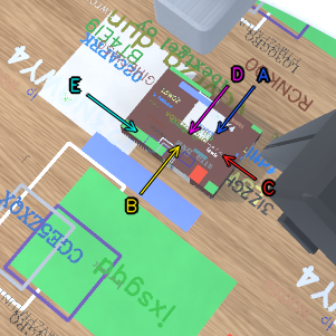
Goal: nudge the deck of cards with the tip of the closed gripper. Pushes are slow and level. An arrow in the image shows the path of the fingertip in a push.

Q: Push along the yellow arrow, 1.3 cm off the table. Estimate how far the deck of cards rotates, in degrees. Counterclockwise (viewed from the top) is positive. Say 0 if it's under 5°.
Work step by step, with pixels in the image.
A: The push goes from (141, 193) to (178, 146).
In the image, it goes mostly up.
The center of mass is at (191, 131).
The push's line passes through the center of mass.
Pushing up, through the center of mass, slides it with almost no turn.
Answer: 0
